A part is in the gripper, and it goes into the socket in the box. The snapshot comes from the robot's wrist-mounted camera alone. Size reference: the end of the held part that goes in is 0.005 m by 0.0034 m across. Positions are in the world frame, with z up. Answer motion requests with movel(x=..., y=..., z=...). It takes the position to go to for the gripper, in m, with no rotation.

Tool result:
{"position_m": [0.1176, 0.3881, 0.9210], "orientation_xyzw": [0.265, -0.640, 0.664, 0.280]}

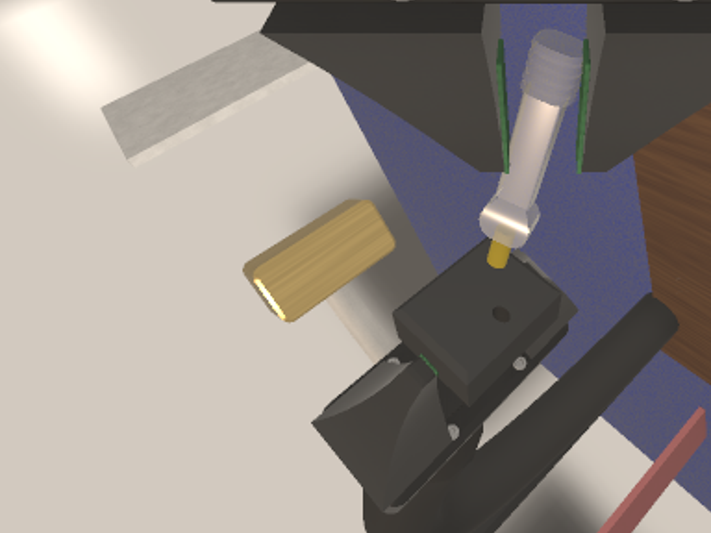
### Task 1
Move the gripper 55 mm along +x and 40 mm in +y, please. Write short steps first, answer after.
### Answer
Now at [0.1176, 0.3881, 0.9210]
Move by [0.0550, 0.0400, 0.0000]
x: 0.1176 + 0.0550 = 0.1726
y: 0.3881 + 0.0400 = 0.4281
z: 0.9210 + 0.0000 = 0.9210
Answer: movel(x=0.1726, y=0.4281, z=0.9210)
